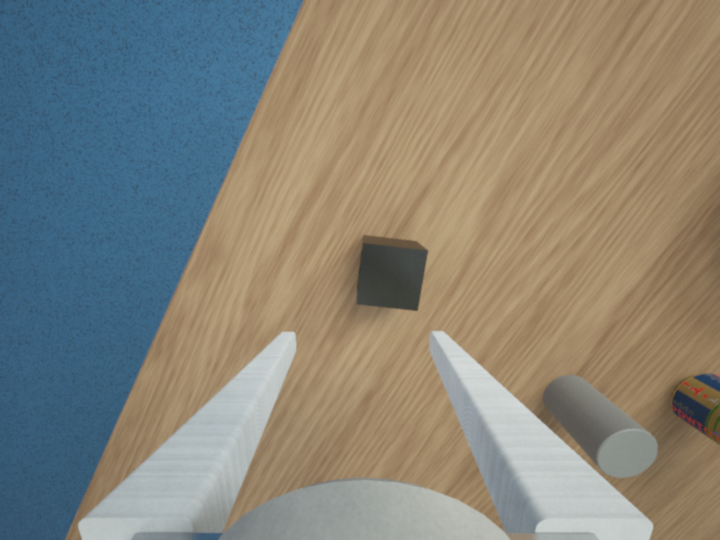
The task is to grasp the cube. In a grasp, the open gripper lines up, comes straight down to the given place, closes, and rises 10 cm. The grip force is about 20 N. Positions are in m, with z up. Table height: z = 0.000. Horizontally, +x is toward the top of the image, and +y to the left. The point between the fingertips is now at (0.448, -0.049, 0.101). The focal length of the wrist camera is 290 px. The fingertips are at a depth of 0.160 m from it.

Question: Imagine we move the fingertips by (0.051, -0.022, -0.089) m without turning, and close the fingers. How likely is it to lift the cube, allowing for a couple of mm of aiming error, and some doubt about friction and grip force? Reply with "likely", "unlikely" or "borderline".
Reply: unlikely

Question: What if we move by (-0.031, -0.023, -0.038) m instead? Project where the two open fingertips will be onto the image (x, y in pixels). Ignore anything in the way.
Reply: (342, 356) and (447, 355)

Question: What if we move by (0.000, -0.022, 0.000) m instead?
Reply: (335, 341) and (470, 340)

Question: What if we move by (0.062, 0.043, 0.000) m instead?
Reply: (202, 228) and (349, 227)

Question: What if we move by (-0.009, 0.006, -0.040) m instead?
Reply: (300, 325) and (407, 325)

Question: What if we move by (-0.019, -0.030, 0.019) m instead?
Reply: (349, 393) and (496, 393)

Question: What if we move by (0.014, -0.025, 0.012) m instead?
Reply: (338, 326) and (487, 325)

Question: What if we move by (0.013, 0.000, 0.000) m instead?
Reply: (294, 319) and (430, 319)

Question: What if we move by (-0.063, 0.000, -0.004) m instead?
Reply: (302, 430) and (422, 430)
